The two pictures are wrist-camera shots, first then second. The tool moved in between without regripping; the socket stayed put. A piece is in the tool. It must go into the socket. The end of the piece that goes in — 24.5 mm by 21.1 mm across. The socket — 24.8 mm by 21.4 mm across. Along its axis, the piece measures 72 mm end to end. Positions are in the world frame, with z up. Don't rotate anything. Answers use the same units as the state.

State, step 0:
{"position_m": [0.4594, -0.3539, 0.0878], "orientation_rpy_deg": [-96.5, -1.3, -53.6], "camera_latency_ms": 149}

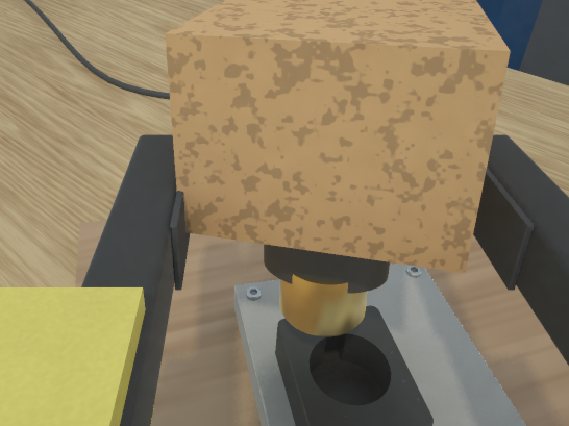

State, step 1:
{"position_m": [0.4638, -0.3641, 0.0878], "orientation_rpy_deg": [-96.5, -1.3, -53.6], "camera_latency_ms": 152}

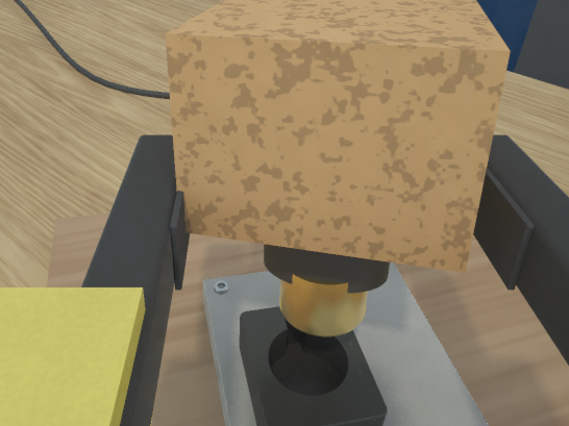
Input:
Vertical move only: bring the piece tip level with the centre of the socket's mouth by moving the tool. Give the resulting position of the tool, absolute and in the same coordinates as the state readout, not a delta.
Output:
[0.4638, -0.3641, 0.0683]
